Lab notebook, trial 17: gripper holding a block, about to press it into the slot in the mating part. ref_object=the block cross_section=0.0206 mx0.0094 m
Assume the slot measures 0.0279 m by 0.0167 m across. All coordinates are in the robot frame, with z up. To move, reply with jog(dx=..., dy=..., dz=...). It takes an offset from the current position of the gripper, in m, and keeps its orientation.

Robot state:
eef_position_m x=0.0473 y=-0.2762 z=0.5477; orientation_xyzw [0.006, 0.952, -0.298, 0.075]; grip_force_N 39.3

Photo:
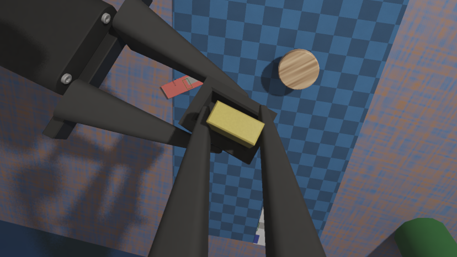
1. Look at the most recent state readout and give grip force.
39.3 N
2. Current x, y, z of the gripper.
x=0.0473 y=-0.2762 z=0.5477
